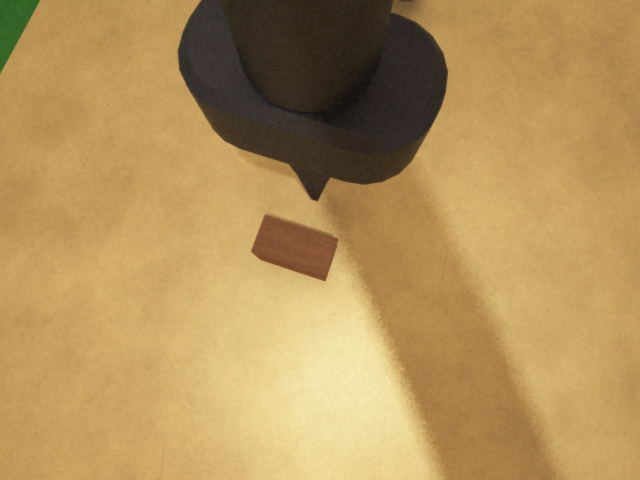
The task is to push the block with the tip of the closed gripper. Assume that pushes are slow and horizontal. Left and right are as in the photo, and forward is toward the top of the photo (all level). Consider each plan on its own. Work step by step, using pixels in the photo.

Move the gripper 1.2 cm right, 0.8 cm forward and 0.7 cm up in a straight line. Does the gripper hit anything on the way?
Path of the gripper's tip: (318, 190) to (334, 178)
Height above the table: 1.5 cm to 2.2 cm
Nothing is in the way.
Answer: No.

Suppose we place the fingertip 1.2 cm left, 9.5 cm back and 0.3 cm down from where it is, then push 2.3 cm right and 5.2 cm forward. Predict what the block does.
Center of mass: (296, 249)
Path: (301, 317) to (333, 247)
Looking along the push, its line passes 2.3 cm right of the center of mass.
Pushing on the right turns it counterclockwise.
Answer: It slides, and turns counterclockwise by about 50° (seen from above).

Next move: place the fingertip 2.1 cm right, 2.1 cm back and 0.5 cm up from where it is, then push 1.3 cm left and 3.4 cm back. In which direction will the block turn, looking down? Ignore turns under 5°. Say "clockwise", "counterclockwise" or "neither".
Center of mass: (296, 249)
Path: (346, 215) to (328, 260)
Looking along the push, its line passes 2.5 cm left of the center of mass.
Pushing on the left turns it clockwise.
Answer: clockwise
